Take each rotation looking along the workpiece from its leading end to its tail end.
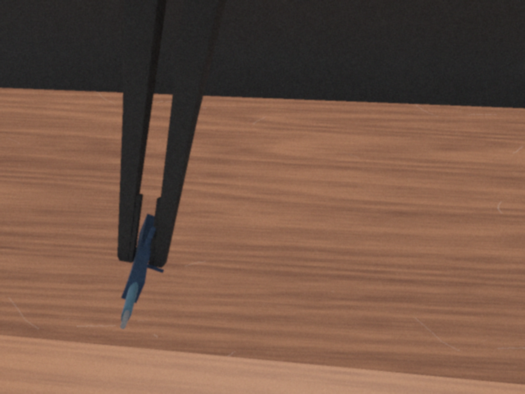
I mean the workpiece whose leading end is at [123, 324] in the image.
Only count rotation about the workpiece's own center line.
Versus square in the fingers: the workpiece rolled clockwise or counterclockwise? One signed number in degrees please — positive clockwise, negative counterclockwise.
18
